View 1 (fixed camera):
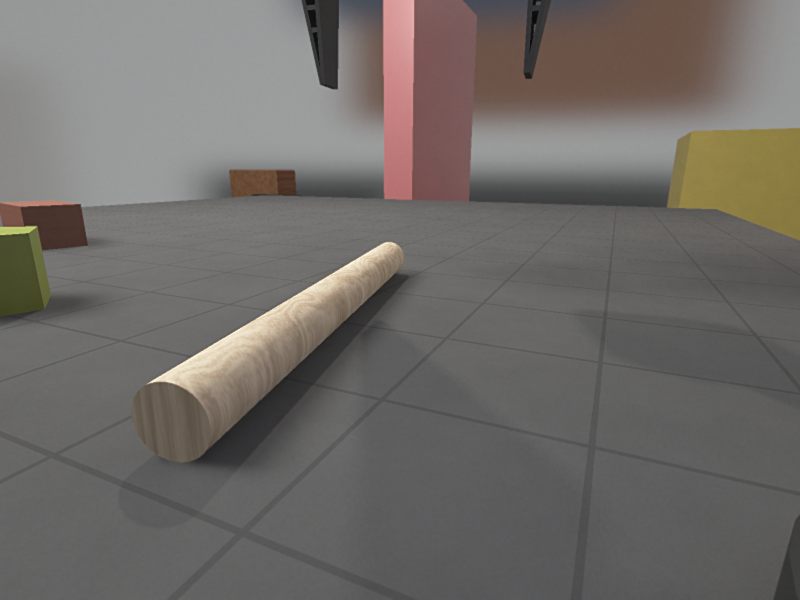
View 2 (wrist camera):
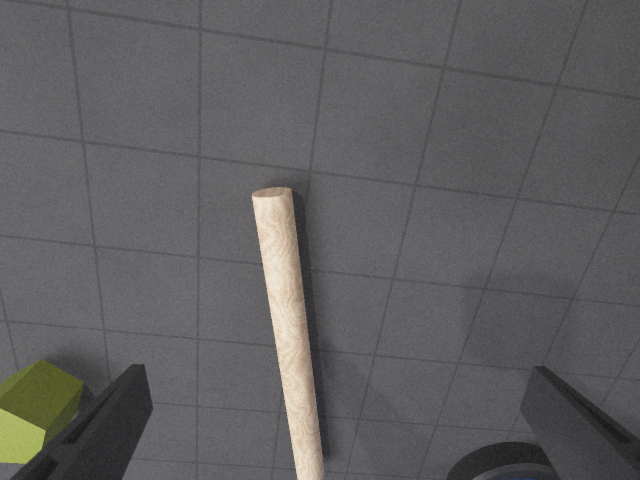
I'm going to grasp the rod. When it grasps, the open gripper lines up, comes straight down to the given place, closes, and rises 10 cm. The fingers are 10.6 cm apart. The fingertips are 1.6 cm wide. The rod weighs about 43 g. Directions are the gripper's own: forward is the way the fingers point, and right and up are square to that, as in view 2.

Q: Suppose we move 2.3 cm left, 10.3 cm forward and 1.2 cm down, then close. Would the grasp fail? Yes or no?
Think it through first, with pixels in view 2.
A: Open fingertips: (188, 262) and (377, 265)
Their height above the table: 0.8 cm
Way in: clear.
The fingers overlap it by 1.2 cm from their tips.
Width at the pads: 2.2 cm
Once gripped, the pads press on it about 5° from head-on.
Weight: about 43 g
Center of mass: (294, 359), 6.7 cm horizontally from the middle of where it's gripped
The pads can hold that.
Answer: No

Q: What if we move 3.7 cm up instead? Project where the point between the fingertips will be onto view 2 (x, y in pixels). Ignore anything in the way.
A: (348, 269)

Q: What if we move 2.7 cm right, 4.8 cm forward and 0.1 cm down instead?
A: (395, 300)

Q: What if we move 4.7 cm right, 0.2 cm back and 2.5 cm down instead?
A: (491, 457)

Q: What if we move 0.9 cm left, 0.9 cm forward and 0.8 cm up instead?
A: (310, 344)
